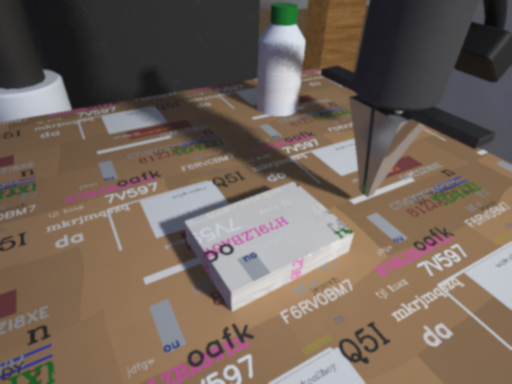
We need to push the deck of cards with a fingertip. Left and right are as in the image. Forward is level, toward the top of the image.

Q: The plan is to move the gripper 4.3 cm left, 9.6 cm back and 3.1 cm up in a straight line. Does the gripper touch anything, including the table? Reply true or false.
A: false
